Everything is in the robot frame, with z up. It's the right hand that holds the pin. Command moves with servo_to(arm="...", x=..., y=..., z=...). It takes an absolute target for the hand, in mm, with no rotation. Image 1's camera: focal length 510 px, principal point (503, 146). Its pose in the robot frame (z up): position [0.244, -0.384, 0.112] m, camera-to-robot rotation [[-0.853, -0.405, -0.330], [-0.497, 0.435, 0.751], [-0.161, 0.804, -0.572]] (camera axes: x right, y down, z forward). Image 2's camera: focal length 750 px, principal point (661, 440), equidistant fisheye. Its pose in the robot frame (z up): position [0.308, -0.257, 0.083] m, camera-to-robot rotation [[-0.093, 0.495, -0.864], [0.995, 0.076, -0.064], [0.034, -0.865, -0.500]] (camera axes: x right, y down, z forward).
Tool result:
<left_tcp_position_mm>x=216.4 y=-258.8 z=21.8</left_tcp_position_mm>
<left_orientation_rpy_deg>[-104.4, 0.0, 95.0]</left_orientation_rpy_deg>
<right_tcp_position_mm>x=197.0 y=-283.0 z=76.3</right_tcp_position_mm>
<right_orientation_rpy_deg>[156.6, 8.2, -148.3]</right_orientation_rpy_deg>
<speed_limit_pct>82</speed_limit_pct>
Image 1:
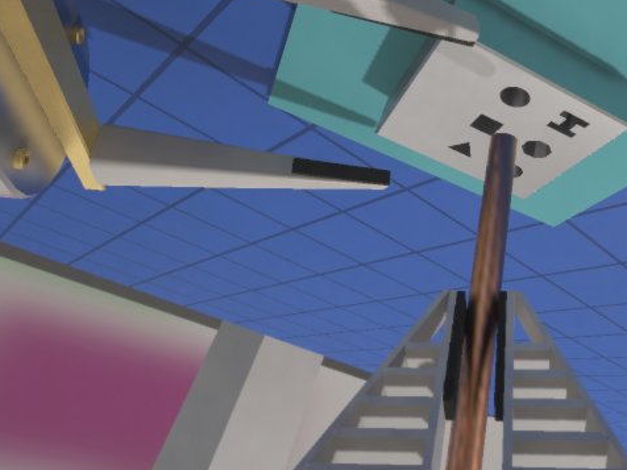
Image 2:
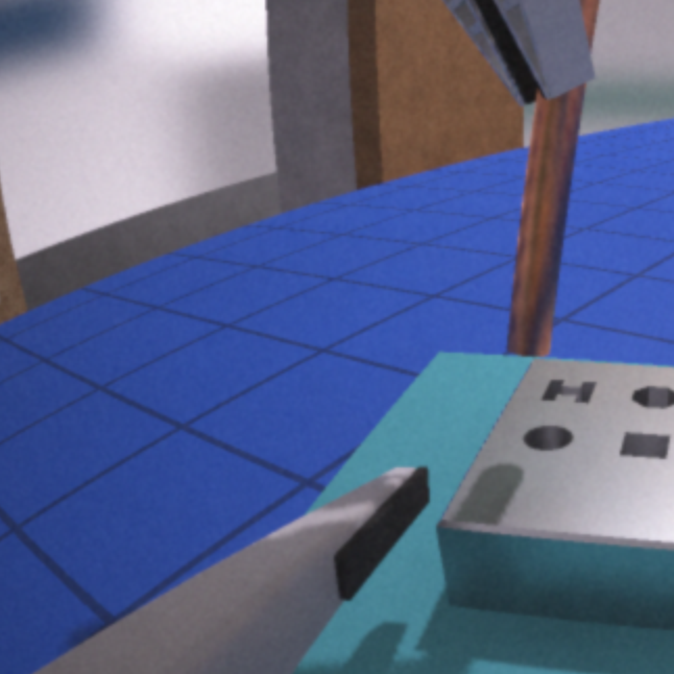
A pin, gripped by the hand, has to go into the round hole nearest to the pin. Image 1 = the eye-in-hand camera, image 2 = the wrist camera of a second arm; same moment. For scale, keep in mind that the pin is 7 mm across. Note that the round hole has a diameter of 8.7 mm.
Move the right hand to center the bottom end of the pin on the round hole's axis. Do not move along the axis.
servo_to(arm="right", x=195.2, y=-280.7, z=76.3)
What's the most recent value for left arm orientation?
[-104.4, 0.0, 95.0]
